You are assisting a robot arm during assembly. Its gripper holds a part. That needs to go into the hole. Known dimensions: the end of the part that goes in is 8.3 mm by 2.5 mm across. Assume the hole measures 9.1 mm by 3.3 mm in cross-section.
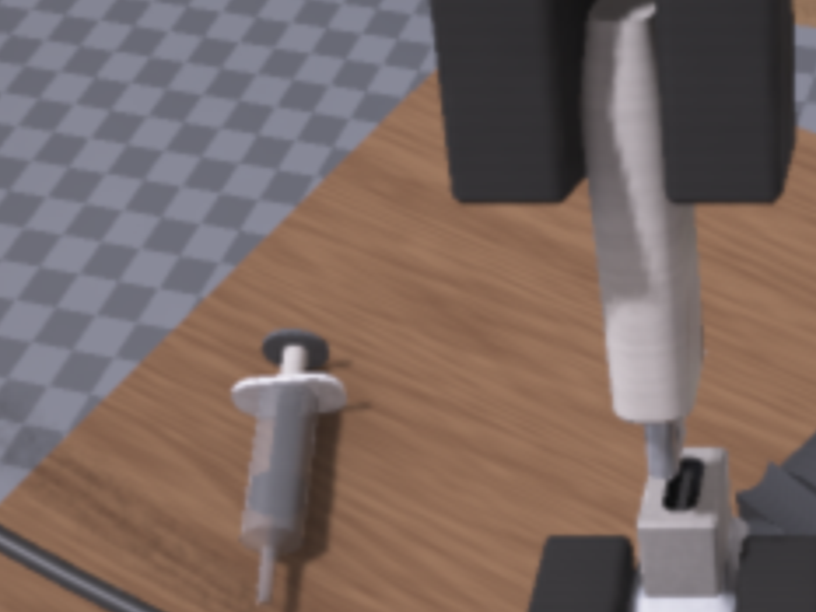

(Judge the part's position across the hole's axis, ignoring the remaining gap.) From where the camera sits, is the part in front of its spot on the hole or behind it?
in front

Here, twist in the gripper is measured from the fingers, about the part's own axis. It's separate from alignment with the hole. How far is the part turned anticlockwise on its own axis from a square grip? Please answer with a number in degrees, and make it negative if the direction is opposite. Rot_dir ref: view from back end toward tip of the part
0

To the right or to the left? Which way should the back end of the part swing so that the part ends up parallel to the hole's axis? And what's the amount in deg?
0°

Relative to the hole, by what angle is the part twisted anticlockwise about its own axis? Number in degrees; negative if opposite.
0

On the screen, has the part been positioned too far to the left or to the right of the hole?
It has been positioned too far to the left.

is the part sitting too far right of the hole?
no
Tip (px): [667, 454]
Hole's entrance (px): [683, 483]
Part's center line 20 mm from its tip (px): [648, 241]
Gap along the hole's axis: 5 mm
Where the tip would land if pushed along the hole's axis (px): [672, 506]
